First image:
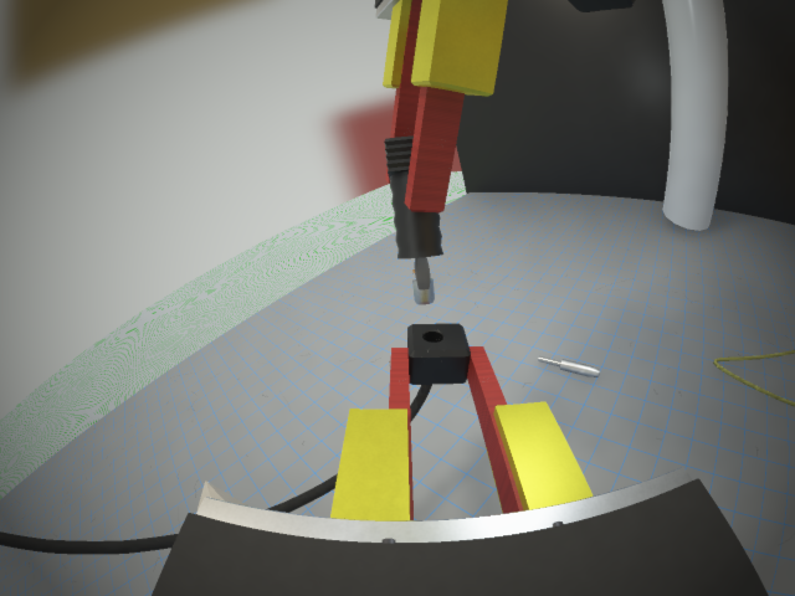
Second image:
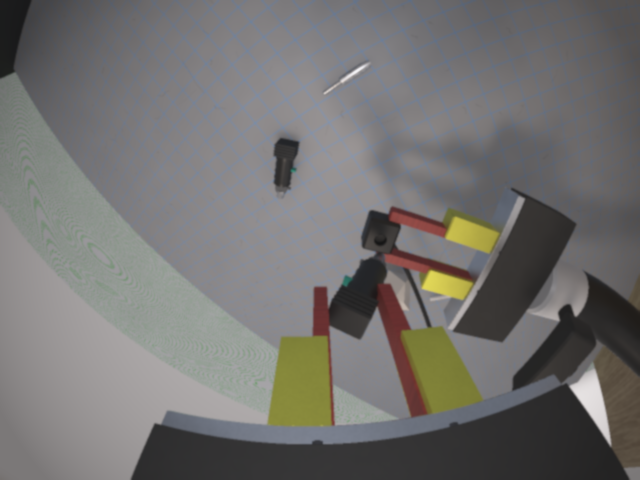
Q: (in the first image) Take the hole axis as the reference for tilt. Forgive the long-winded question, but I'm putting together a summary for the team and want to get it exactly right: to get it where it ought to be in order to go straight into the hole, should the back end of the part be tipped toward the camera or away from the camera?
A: Toward

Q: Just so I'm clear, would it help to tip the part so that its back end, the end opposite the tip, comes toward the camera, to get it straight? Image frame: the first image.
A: Yes

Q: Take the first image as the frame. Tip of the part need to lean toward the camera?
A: No

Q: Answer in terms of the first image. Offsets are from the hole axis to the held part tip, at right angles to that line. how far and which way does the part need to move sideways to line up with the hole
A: 3.8 mm right

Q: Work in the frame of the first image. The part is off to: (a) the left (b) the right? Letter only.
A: a

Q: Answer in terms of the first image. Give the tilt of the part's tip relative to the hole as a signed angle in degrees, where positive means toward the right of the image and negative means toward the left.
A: +7°

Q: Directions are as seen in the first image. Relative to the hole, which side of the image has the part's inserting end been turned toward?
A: Right
